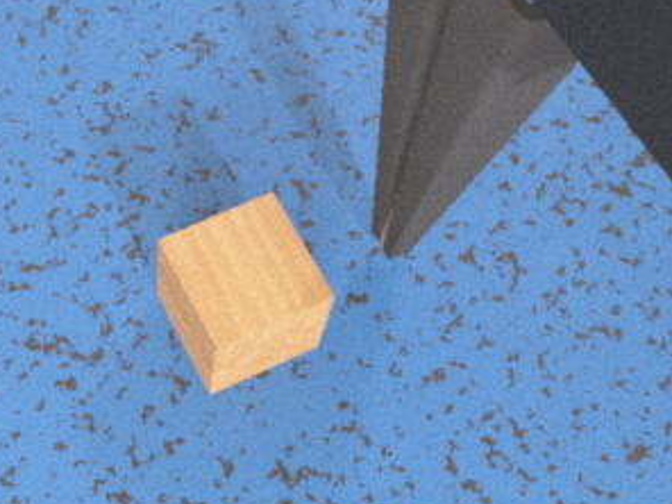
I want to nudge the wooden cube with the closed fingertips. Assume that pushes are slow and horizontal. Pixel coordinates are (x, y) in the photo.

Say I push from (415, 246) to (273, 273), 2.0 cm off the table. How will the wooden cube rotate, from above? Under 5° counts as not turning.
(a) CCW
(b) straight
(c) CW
b
